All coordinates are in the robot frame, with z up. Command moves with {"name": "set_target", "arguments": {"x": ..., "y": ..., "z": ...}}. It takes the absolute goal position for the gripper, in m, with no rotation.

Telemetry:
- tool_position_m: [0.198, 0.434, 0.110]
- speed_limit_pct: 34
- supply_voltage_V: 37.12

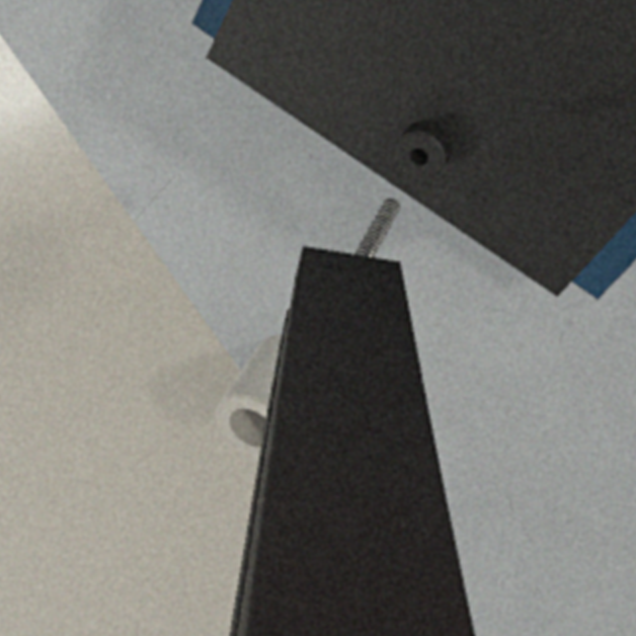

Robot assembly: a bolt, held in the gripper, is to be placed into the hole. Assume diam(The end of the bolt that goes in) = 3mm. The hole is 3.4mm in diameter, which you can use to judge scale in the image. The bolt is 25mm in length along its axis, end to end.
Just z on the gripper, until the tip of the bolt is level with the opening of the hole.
{"name": "set_target", "arguments": {"x": 0.198, "y": 0.434, "z": 0.095}}

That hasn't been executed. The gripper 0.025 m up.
{"name": "set_target", "arguments": {"x": 0.198, "y": 0.434, "z": 0.135}}

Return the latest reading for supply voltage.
37.12 V
